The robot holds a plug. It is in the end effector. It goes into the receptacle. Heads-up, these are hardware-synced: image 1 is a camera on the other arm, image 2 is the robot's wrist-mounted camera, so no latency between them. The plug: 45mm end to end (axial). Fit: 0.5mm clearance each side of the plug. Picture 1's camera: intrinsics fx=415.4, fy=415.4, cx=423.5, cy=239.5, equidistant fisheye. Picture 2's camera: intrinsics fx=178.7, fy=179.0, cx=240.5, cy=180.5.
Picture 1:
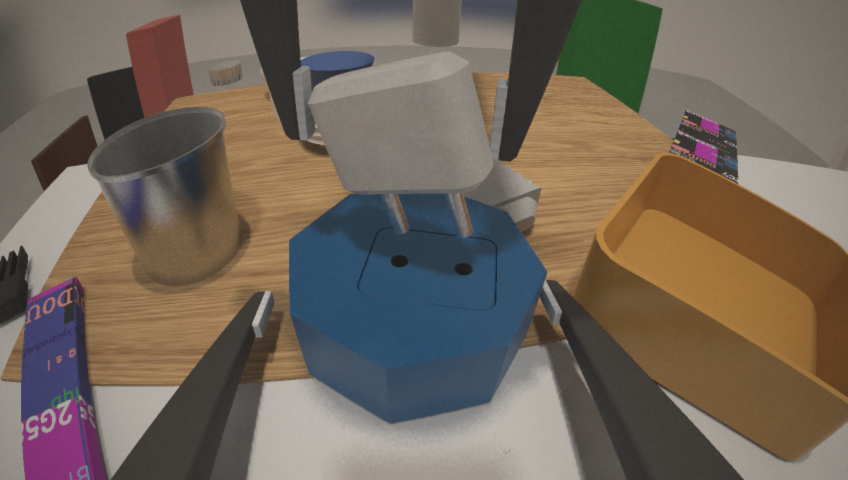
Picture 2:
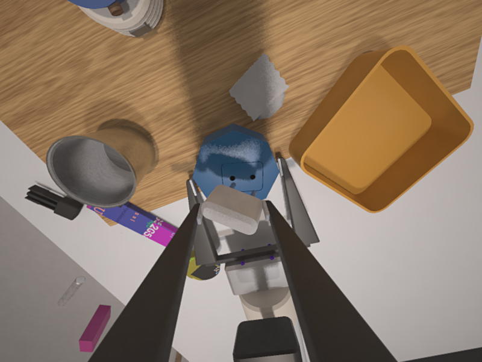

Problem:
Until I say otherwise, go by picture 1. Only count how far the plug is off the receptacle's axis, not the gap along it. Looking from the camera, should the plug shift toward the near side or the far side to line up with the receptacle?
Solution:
Far side
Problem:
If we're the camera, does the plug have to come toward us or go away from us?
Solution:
away from us
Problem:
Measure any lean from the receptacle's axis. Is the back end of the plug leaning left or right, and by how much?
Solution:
Left, 18°
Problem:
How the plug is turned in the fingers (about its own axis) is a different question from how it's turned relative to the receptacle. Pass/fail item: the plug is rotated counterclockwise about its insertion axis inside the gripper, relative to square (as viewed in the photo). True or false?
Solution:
False
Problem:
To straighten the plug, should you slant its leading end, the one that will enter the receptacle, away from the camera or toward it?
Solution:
away
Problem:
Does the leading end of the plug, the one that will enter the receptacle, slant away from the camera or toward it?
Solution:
toward
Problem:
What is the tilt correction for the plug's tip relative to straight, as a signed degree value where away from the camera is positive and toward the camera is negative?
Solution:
+3°
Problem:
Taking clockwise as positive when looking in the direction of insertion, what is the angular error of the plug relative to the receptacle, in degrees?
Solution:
17°
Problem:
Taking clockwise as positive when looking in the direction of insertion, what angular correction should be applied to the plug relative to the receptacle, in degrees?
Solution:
-17°
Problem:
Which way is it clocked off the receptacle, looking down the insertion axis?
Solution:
Clockwise
